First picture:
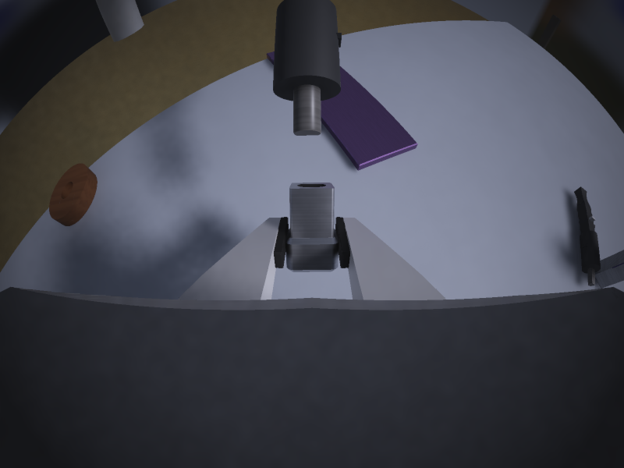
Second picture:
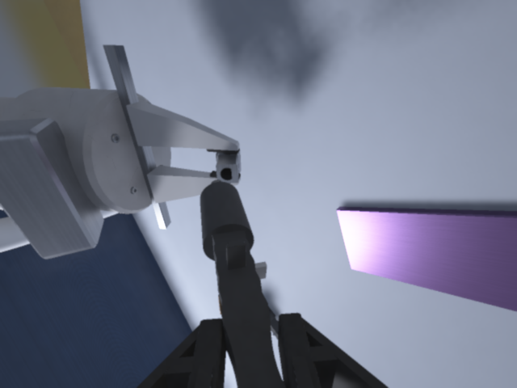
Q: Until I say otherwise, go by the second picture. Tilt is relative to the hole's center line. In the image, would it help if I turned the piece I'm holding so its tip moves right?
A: Yes
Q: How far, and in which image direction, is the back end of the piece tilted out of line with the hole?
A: 10.6° to the right
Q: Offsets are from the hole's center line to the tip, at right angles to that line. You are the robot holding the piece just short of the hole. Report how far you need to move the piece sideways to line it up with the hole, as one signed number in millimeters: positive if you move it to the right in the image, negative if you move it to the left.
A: +4.4 mm
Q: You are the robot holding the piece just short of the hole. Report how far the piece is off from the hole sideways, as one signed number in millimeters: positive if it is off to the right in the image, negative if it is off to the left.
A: -4.4 mm
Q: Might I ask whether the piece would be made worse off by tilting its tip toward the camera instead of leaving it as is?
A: No
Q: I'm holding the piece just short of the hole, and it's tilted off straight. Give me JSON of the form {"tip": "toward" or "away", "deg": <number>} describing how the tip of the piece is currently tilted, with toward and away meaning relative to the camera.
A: {"tip": "away", "deg": 2.6}
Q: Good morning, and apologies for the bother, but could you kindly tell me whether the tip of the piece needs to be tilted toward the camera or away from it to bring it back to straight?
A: Toward
